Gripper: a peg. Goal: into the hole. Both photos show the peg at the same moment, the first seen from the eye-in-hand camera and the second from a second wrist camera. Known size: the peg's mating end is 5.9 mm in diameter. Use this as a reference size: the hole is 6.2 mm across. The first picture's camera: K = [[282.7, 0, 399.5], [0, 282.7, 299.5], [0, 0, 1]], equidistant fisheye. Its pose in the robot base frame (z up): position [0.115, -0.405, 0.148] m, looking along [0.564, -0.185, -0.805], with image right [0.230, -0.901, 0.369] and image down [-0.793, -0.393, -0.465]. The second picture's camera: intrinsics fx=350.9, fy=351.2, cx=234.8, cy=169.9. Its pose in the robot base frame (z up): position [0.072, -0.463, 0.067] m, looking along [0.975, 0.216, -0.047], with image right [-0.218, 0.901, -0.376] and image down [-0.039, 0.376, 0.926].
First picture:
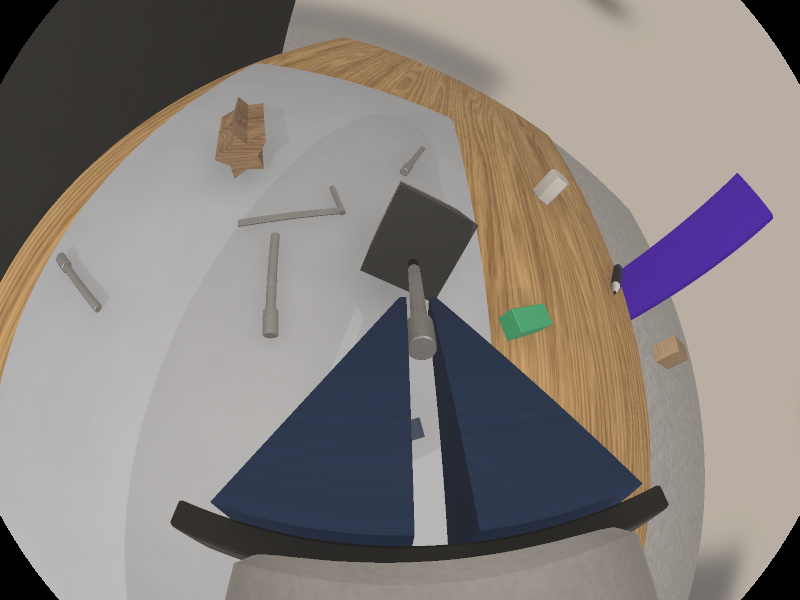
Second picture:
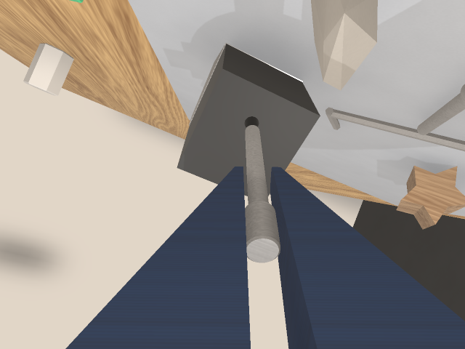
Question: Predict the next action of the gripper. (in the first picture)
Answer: It's lined up and straight, so push it straight in.
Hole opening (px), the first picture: (413, 264)
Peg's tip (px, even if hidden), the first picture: (413, 269)
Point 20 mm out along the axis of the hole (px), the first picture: (414, 278)
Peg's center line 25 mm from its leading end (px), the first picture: (416, 289)
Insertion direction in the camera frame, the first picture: [0.01, -0.44, 0.90]
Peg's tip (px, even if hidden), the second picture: (252, 131)
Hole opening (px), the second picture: (251, 123)
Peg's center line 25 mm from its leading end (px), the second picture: (254, 161)
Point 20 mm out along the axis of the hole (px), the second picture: (253, 144)
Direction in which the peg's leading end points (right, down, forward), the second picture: [0.01, -0.51, 0.86]
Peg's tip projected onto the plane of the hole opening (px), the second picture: (251, 123)
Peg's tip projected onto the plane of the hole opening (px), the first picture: (413, 264)
